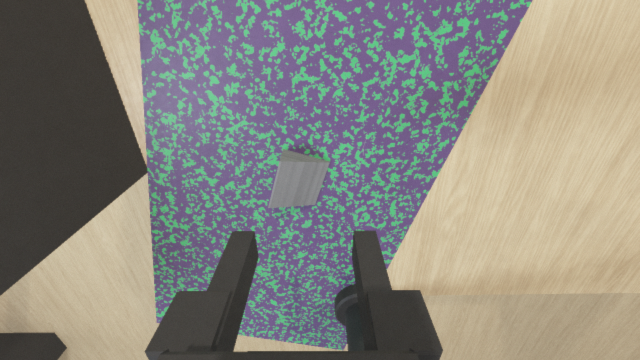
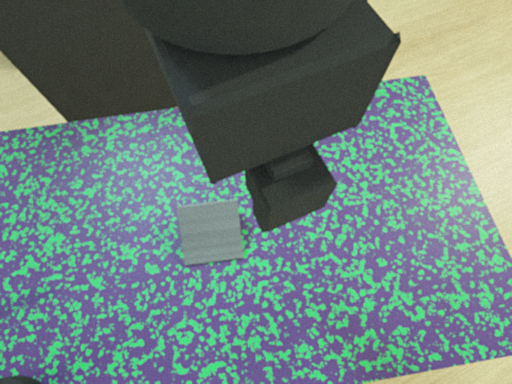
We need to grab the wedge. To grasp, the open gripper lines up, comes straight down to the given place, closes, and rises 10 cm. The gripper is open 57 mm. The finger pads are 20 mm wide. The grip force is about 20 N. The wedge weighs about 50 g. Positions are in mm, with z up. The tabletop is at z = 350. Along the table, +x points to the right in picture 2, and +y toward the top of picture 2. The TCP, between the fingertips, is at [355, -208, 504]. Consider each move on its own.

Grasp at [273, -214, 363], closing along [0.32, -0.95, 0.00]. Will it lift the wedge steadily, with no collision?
No

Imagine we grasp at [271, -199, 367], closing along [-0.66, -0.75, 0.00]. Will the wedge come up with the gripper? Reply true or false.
false

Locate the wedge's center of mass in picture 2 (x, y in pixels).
[210, 226]

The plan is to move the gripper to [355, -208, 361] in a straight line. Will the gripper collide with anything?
Yes.
